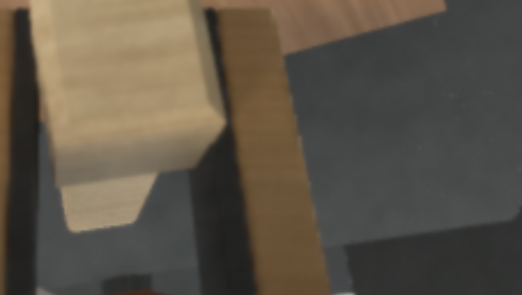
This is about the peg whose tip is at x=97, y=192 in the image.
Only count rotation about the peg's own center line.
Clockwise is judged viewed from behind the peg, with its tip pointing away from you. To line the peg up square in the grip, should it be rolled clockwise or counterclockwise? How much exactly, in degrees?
clockwise, 8.8°
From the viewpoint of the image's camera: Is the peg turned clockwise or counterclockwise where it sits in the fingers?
counterclockwise
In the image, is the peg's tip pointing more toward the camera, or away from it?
away
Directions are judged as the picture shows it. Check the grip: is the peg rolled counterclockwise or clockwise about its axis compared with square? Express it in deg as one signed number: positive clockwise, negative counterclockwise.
-8.8
